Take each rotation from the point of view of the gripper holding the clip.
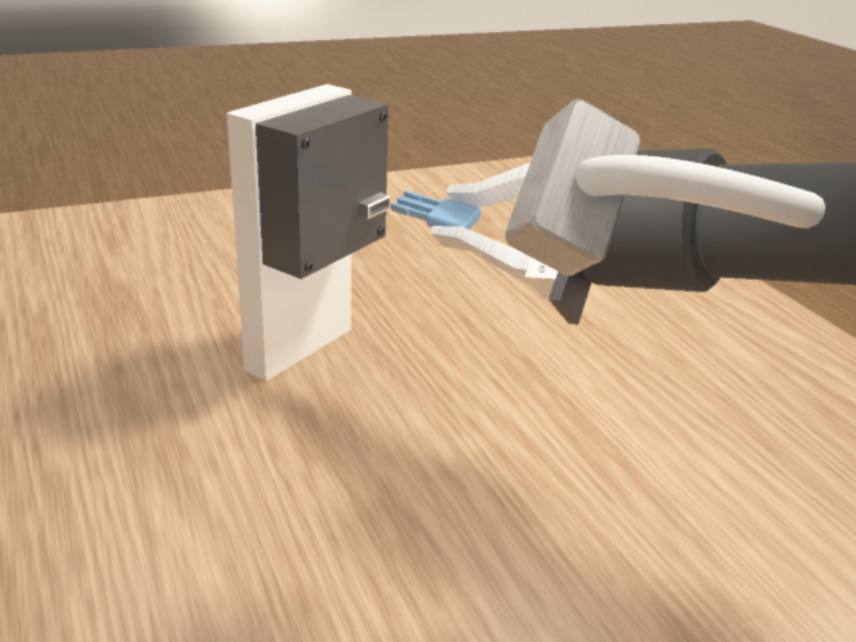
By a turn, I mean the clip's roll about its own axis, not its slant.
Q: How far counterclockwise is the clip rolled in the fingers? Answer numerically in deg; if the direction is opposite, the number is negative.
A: -26
